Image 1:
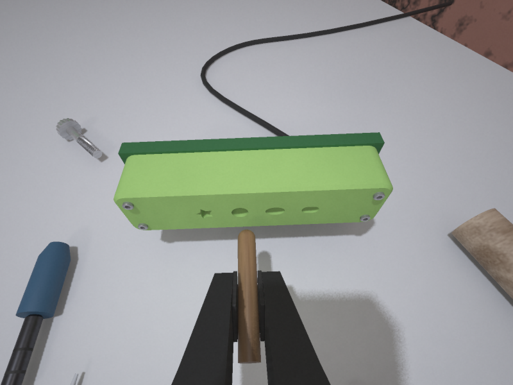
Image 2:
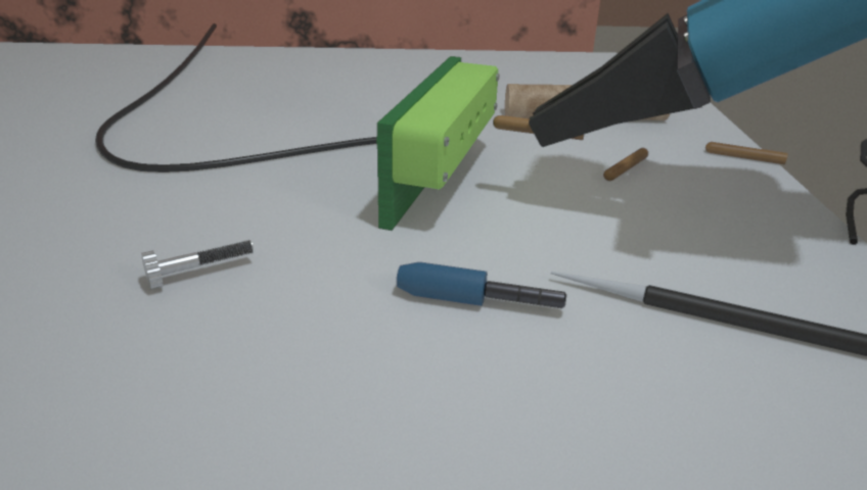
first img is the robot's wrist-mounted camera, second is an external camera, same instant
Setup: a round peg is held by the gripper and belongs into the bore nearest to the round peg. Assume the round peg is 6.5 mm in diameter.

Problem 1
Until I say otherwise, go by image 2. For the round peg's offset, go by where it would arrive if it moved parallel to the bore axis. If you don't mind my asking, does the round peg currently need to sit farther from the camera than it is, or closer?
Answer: closer

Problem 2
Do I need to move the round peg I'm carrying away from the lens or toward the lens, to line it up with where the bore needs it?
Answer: I need to move it toward the lens.

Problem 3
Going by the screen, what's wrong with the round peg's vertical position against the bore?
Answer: It's high
